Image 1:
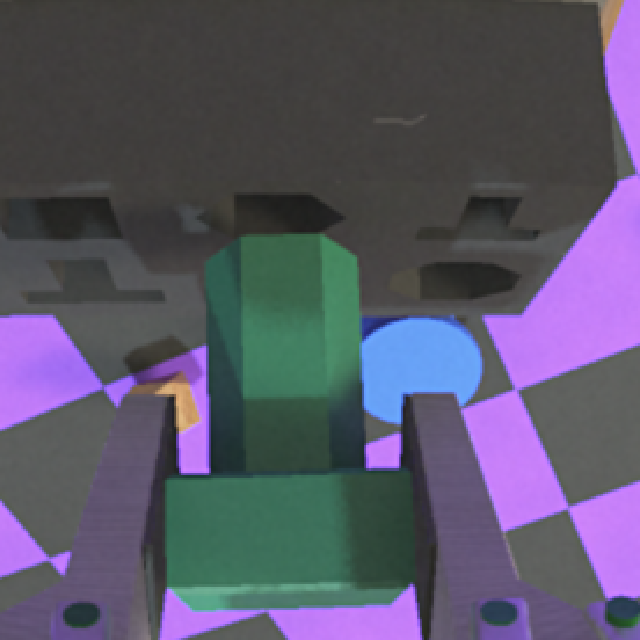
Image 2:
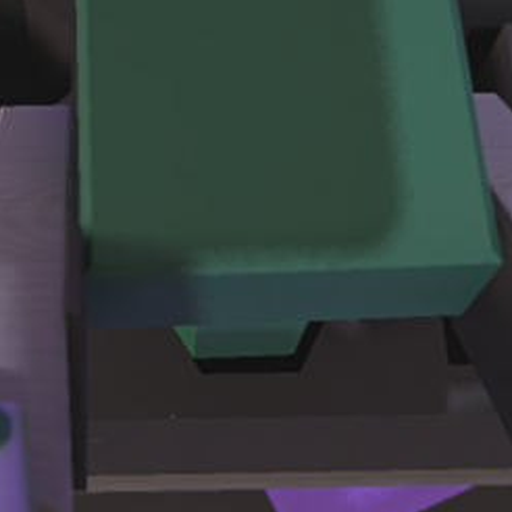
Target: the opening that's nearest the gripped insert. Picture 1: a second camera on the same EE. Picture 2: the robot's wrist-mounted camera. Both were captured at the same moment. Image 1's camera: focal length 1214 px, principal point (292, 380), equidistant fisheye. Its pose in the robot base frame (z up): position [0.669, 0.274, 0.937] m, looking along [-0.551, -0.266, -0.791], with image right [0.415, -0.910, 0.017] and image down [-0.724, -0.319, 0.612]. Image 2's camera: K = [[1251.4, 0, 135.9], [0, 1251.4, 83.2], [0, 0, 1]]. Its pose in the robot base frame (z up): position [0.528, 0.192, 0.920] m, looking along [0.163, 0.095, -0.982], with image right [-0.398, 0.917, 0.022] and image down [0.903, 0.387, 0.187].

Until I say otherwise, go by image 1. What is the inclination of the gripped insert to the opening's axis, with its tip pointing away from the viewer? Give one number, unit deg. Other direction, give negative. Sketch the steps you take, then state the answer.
If it were straight, the gripped insert would be seen about 72° from end-on
It's seen about 69° from end-on
Its rear end leans 72 - 69 = 3° toward the viewer, so its tip points away from the viewer
=> 3

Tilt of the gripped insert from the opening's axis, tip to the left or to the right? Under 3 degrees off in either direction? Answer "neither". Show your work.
Tip at (281, 259)
50 mm back along its center line: (290, 558)
If it were straight, that would be at (282, 560)
The difference has a component of 8.1 px to the right
At about 6.32 px/mm, that's 8.1 / 6.32 = 1.3 mm
Its rear end leans asin(1.3 / 50) = 1° that way, so its tip points to the left
=> neither

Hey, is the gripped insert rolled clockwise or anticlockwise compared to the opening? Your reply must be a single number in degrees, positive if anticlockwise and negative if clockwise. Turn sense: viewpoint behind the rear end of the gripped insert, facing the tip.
1

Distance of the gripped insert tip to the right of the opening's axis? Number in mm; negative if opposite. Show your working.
Tip at (281, 259), opening at (270, 217)
Gap along the axis ≈ 7.4 mm
Pushed straight in, it lands at (281, 218)
Its miss has a component of 10.5 px to the right
Scale that way ≈ 5.91 px/mm
Offset = 10.5 / 5.91 = 1.8 mm
=> 1.8
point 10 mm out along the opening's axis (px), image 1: (270, 274)
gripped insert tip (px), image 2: (237, 272)
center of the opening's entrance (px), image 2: (245, 292)
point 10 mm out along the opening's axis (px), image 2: (252, 265)
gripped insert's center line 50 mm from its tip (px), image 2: (268, 109)
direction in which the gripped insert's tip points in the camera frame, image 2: [0.01, 0.44, 0.90]
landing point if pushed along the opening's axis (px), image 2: (232, 291)

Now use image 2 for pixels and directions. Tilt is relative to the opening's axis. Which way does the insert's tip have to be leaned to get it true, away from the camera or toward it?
Toward
